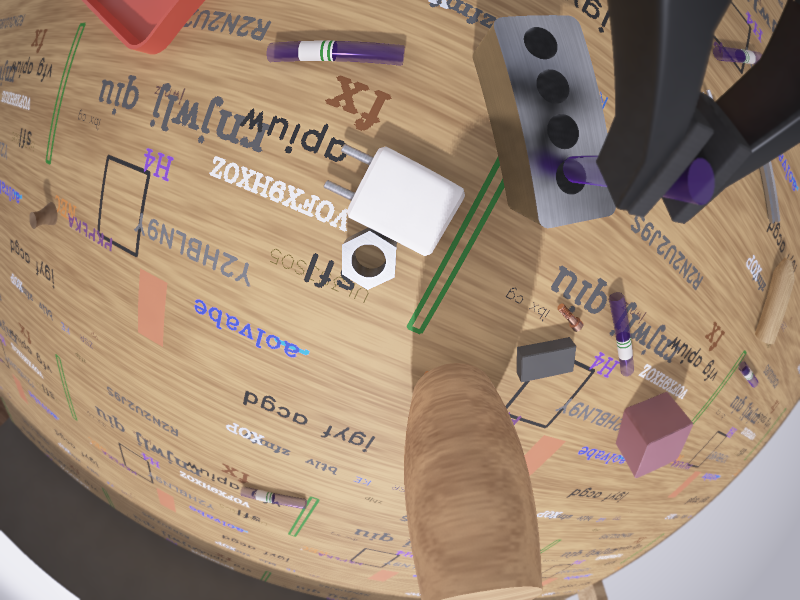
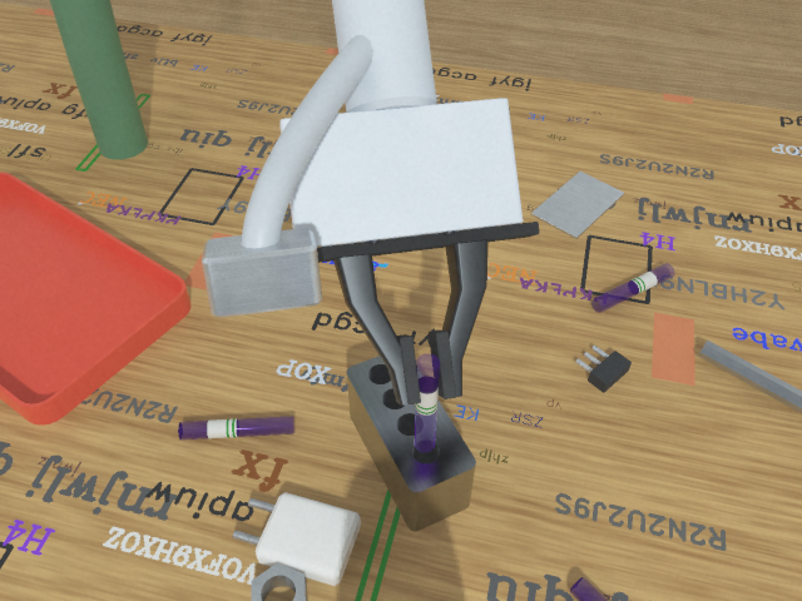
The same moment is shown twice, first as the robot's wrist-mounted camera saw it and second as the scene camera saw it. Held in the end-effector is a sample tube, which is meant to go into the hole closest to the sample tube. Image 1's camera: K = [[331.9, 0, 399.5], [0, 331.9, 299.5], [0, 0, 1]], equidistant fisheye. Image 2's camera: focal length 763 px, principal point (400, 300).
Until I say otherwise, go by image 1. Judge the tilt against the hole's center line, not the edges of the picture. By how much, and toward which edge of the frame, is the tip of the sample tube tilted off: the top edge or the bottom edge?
2° toward the bottom edge

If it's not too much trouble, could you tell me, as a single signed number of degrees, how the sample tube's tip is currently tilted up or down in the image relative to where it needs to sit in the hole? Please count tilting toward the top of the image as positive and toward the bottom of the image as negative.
-2°

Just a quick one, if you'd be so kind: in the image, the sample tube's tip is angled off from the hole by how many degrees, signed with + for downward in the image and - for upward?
+2°

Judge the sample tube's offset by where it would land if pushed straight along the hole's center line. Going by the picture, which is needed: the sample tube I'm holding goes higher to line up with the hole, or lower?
lower

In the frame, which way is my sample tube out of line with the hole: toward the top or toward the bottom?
top
